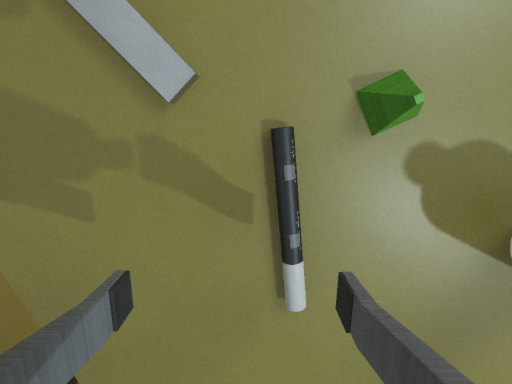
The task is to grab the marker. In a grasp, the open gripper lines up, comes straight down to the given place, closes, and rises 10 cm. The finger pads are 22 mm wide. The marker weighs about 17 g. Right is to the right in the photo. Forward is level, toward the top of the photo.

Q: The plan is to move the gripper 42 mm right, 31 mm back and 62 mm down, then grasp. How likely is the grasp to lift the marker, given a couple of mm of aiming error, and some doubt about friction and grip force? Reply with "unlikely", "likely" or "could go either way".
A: could go either way
